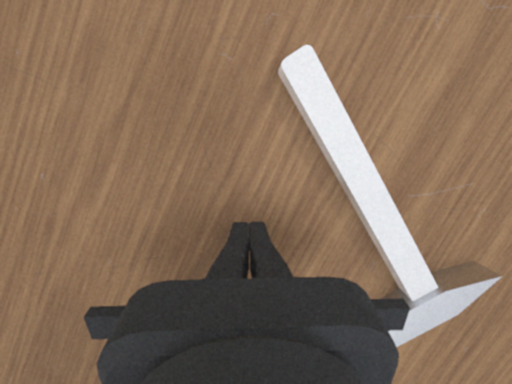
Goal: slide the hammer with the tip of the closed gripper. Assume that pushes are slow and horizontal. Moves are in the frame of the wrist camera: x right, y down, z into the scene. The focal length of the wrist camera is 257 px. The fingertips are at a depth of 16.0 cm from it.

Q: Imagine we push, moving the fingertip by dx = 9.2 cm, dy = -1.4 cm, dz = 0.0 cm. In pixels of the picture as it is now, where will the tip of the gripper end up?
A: (397, 214)

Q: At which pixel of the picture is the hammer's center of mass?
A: (415, 289)

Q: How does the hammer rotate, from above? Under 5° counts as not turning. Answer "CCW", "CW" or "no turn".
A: CW

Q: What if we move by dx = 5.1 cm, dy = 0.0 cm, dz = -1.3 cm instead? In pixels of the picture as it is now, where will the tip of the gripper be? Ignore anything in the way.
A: (336, 241)

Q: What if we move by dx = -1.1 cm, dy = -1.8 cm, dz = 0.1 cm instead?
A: (230, 208)
